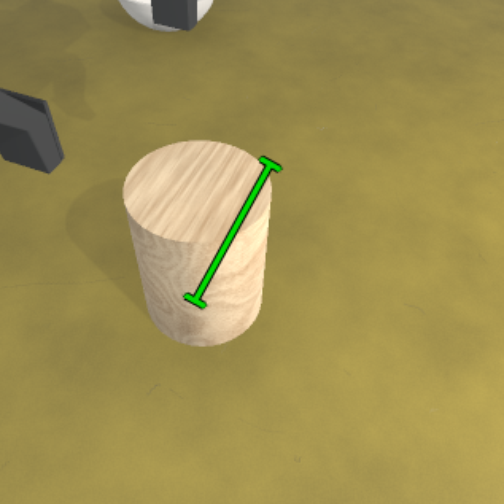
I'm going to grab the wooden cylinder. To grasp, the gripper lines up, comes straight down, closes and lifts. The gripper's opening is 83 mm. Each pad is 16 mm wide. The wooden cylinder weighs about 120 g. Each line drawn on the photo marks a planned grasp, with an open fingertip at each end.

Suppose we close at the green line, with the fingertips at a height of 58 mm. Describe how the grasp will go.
It's held firmly, and lifts cleanly.
